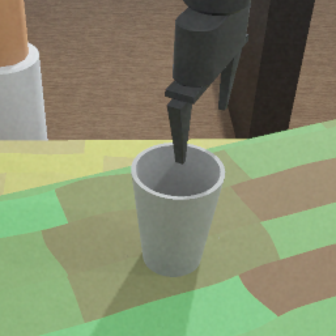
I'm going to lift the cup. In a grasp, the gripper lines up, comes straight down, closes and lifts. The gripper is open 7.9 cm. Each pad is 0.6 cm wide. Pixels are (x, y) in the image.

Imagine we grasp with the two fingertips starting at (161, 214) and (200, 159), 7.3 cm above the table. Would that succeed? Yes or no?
No
